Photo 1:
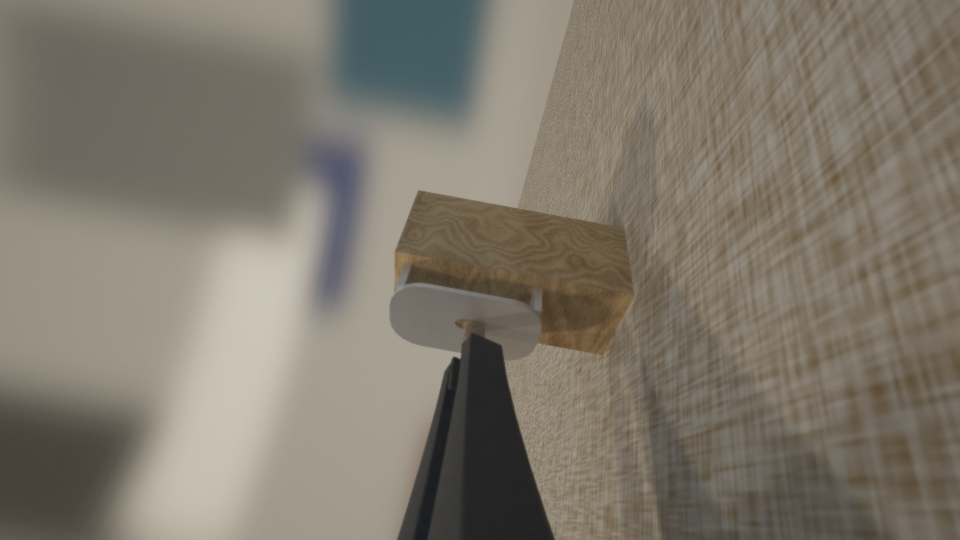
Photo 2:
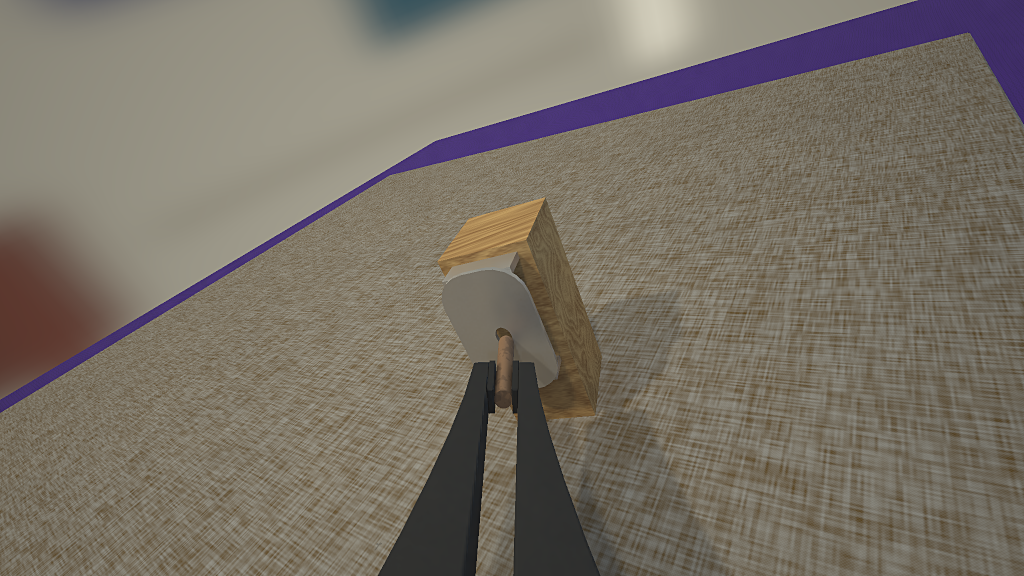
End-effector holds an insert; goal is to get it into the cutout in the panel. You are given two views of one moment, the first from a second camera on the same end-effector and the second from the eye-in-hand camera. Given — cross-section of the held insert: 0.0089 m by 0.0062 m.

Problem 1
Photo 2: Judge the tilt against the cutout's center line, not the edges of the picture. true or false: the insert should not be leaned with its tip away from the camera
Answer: true
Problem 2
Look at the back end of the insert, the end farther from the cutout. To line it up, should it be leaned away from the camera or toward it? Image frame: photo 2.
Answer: Away
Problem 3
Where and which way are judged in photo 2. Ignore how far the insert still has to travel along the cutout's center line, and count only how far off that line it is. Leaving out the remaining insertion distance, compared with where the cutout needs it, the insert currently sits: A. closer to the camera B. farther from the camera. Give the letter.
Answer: B
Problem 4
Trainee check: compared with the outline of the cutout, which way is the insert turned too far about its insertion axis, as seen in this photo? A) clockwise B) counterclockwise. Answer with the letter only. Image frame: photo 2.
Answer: A
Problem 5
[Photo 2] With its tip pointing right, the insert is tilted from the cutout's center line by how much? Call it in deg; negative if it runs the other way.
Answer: -11
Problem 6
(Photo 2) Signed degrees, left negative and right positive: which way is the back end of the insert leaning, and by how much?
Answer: +11°
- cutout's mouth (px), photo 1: (466, 324)
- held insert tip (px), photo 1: (474, 327)
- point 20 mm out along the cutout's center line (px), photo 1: (458, 367)
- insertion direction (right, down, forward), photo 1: [0.12, -0.68, 0.72]
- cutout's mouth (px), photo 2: (504, 337)
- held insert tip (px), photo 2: (506, 344)
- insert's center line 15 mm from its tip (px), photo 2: (504, 370)
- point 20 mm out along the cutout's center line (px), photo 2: (490, 371)
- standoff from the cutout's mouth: 1 mm
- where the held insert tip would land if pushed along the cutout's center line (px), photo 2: (506, 343)
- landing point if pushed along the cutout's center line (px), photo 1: (474, 325)
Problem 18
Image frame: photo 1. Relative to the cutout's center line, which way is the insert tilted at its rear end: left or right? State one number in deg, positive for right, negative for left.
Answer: 4
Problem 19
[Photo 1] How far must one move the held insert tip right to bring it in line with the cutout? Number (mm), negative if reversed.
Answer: -3
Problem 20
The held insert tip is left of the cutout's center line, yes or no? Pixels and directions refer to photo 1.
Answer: no
